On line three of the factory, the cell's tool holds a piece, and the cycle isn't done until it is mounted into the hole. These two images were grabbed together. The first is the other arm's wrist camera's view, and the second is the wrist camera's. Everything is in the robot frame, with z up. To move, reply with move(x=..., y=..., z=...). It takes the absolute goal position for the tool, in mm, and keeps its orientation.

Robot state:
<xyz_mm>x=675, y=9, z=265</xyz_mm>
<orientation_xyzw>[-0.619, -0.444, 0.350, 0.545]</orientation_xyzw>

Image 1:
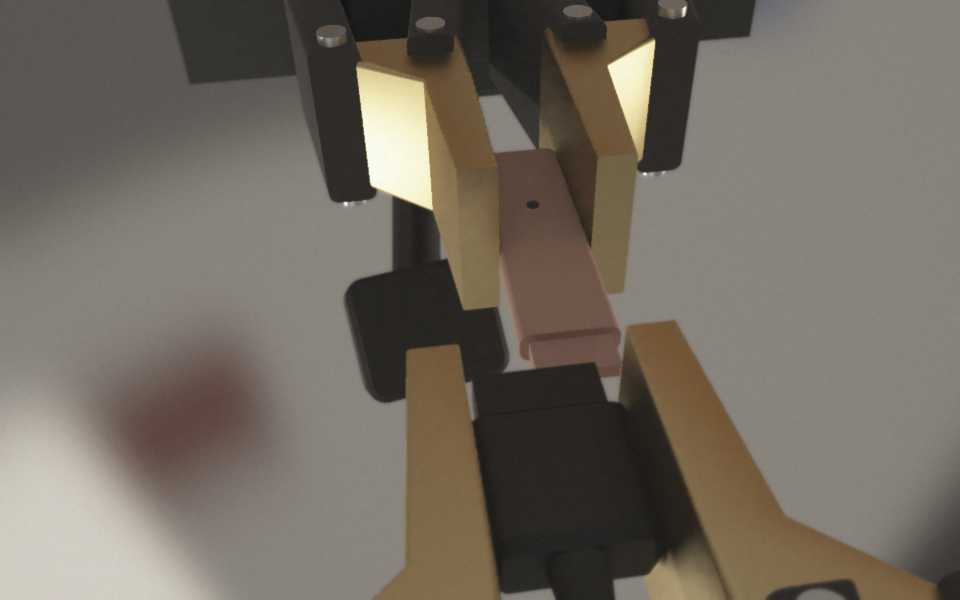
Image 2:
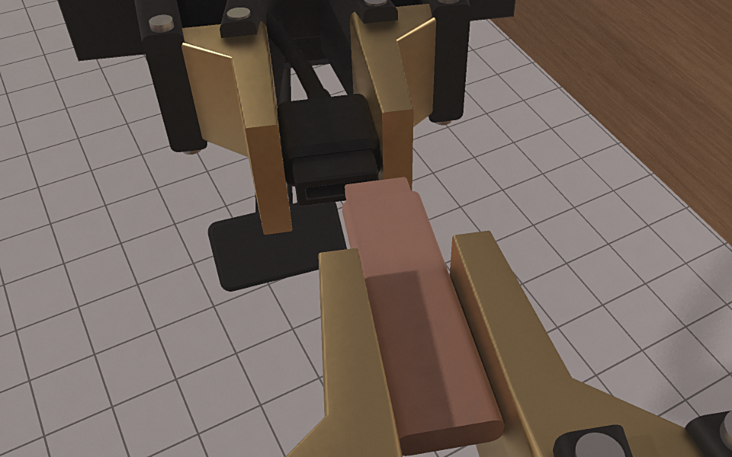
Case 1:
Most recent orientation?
[-0.619, -0.444, 0.350, 0.545]
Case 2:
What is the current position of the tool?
x=675, y=9, z=265
